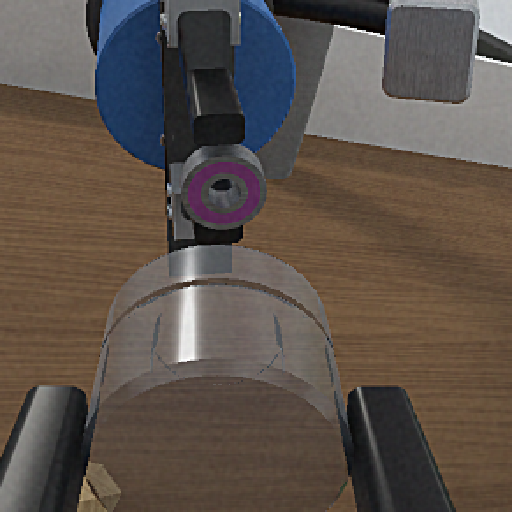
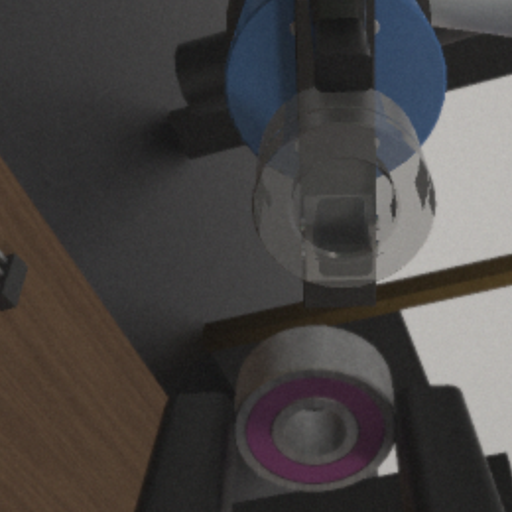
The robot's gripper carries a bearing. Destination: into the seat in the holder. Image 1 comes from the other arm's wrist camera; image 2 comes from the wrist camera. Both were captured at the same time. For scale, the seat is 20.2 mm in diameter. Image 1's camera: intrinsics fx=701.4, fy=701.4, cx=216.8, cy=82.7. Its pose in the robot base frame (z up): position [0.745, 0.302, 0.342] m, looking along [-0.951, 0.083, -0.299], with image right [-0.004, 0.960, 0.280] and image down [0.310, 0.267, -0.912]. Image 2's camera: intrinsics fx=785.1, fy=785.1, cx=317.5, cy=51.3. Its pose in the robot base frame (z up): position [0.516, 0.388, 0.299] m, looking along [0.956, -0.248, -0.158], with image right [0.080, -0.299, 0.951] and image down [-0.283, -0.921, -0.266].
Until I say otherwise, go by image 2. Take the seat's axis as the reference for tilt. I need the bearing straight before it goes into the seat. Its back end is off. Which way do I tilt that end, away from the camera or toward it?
Toward the camera.
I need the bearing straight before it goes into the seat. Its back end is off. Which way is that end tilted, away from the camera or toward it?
Away from the camera.
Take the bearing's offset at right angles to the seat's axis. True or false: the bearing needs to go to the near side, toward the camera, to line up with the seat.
False
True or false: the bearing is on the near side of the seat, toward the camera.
True
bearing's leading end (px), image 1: (224, 193)
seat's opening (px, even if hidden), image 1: (217, 334)
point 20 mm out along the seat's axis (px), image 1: (217, 255)
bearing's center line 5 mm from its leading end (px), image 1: (222, 182)
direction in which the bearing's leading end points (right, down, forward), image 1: [0.07, 0.40, -0.91]
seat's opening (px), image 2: (344, 208)
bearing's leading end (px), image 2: (314, 388)
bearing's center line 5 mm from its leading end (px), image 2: (314, 419)
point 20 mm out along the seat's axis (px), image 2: (349, 265)
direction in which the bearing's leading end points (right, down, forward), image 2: [-0.02, -0.36, 0.93]
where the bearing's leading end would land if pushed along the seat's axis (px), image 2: (311, 201)
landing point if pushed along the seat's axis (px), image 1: (227, 363)
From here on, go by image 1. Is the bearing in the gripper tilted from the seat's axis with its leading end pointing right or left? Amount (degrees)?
right, 4°
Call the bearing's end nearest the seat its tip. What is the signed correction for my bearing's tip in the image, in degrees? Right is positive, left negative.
-4°
